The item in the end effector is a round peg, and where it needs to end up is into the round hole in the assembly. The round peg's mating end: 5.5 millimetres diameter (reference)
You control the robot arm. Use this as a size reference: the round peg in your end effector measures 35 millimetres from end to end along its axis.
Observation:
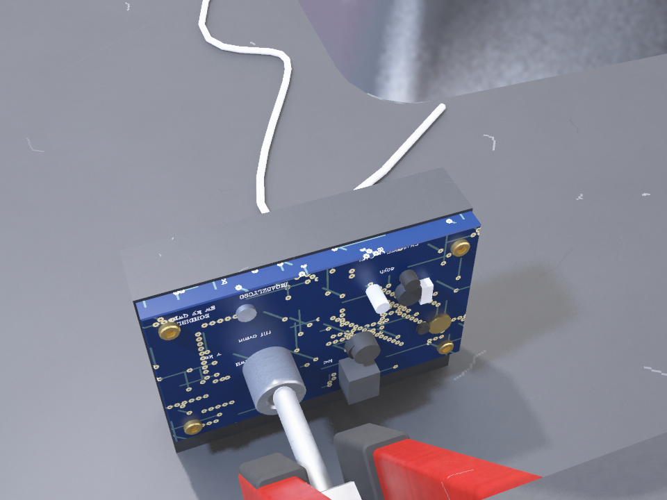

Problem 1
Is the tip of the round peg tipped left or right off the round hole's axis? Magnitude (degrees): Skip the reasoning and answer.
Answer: 0°
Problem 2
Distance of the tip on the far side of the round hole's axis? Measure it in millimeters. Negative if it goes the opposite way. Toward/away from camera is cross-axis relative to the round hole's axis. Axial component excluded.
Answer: -6
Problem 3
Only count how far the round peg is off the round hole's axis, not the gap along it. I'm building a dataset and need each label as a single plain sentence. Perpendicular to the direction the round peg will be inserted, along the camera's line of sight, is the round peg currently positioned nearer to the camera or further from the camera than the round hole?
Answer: It is positioned nearer to the camera.
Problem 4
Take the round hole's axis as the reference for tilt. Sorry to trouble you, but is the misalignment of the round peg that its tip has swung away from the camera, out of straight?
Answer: No
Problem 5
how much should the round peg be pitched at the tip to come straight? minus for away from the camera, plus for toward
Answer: -3°
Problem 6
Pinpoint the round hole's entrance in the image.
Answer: (281, 399)
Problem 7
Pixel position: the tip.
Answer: (280, 389)
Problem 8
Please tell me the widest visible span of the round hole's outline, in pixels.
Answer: 26 px
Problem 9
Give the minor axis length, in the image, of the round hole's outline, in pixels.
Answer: 14 px
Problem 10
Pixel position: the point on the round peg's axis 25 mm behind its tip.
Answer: (317, 480)
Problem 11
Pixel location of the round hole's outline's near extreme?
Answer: (278, 392)
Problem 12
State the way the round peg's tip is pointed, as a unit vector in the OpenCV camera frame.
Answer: [-0.36, -0.70, 0.62]
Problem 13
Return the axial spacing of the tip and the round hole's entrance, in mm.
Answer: 1 mm
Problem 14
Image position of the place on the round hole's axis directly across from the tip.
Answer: (283, 403)
